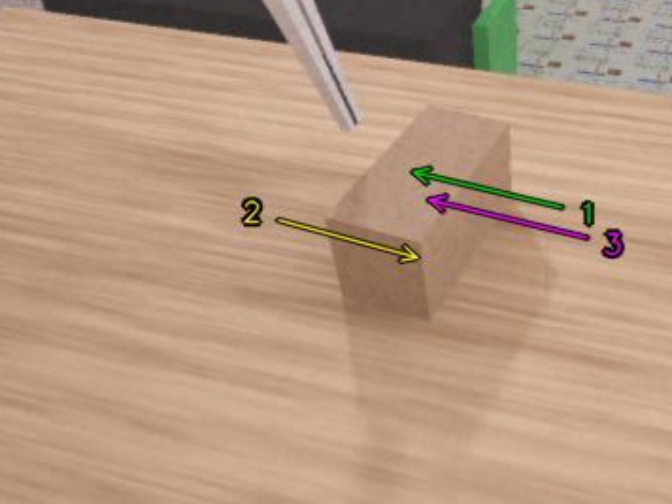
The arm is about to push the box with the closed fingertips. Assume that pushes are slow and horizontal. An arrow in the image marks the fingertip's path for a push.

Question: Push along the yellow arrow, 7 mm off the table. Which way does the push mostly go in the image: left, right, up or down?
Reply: right

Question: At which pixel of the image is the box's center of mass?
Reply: [429, 206]

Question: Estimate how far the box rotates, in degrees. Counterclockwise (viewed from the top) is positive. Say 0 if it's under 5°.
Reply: 25
